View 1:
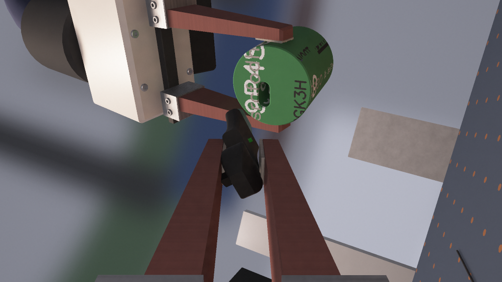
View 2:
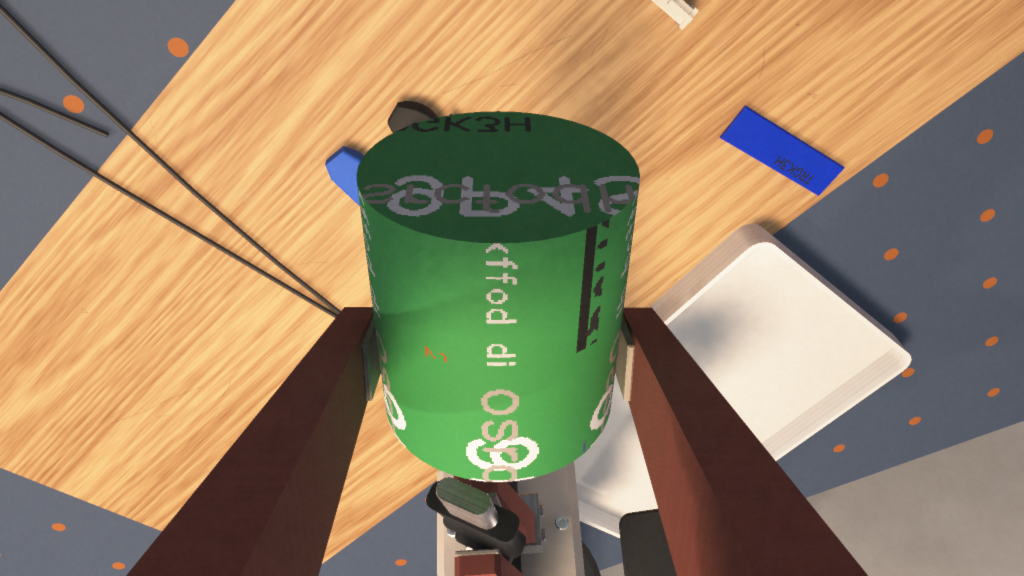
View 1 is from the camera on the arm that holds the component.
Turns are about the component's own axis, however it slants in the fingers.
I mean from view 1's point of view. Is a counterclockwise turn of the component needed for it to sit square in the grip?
no
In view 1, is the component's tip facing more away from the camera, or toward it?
away
